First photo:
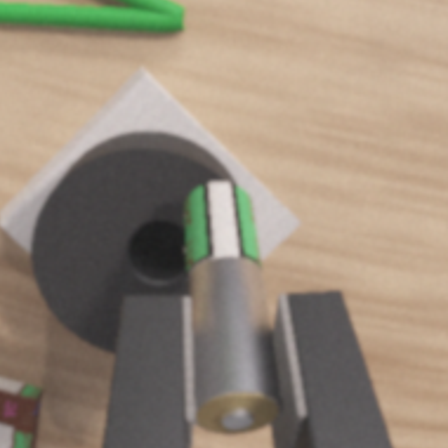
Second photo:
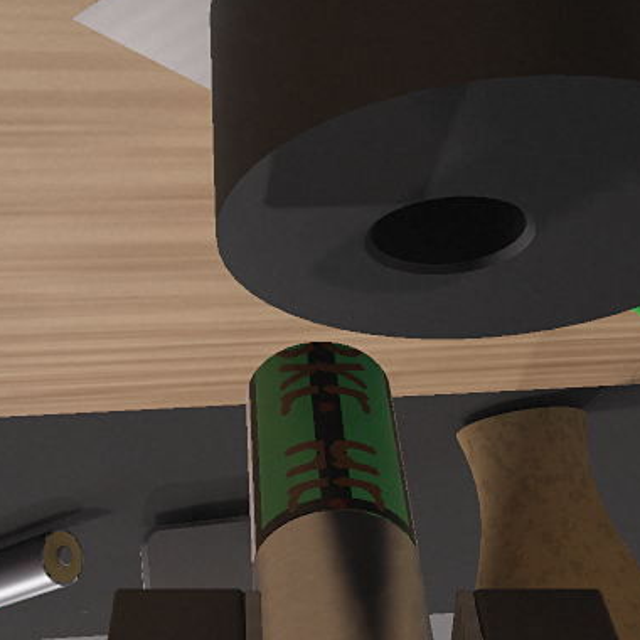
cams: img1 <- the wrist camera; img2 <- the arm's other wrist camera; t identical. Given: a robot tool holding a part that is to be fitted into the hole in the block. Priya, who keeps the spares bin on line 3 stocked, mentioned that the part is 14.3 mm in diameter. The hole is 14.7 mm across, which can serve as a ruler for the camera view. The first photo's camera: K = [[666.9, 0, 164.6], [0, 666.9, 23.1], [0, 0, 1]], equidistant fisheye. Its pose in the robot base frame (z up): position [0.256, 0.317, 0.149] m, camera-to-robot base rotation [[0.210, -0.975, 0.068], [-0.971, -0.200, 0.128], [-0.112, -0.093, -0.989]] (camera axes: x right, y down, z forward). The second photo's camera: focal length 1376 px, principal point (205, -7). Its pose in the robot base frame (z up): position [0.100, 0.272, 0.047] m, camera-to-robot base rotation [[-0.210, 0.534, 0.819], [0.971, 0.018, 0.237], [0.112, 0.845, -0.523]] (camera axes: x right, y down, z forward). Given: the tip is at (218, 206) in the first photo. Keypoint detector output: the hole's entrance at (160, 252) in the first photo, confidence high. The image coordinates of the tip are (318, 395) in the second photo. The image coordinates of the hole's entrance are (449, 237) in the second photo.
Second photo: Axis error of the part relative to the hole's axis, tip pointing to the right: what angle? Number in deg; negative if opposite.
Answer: -3
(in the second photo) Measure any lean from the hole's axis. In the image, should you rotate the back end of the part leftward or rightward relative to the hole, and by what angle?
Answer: Leftward, 3°
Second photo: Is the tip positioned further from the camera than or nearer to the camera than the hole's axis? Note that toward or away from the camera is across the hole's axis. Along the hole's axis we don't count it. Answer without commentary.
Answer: further
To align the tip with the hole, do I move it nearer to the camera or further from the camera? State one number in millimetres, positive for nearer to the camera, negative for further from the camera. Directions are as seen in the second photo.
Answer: 12
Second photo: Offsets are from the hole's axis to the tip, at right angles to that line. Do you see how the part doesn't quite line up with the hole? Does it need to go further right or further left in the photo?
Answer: It needs to go further right.
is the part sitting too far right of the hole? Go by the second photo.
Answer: no
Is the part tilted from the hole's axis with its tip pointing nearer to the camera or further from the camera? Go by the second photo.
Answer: further
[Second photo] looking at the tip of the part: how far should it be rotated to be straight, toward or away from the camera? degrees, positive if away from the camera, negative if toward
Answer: -27°
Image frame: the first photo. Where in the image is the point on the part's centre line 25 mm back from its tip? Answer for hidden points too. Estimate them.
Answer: (226, 297)
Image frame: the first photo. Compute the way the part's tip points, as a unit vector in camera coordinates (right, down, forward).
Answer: [0.00, -0.45, 0.90]
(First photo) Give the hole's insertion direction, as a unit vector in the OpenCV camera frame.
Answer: [0.02, 0.00, 1.00]
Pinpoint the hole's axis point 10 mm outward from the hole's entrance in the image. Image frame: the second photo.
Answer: (463, 337)
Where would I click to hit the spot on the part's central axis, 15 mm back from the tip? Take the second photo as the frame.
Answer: (330, 514)
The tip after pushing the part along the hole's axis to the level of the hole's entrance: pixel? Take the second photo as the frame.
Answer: (311, 300)
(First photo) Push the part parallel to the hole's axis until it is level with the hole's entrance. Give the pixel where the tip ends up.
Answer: (215, 195)
